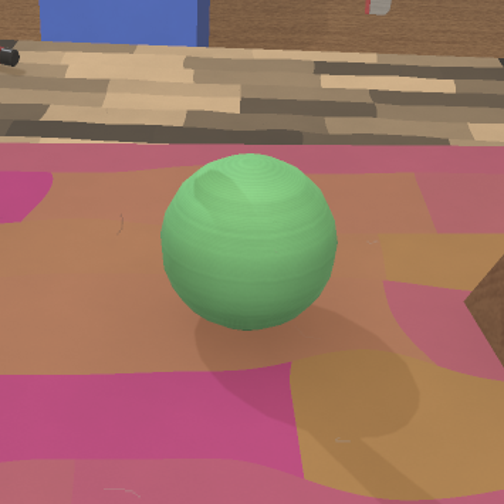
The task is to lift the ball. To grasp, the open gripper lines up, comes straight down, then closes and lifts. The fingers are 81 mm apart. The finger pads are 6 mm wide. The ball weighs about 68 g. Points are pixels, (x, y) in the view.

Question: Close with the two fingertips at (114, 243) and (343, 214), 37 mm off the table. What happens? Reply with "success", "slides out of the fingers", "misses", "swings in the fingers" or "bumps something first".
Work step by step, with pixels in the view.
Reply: Way in: clear.
The fingers overlap it by 23 mm from their tips.
Width at the pads: 57 mm
Once gripped, the pads press on it about 10° from head-on.
Weight: about 68 g
Center of mass: (248, 242), 2 mm horizontally from the middle of where it's gripped
The pads can hold that.
Answer: success
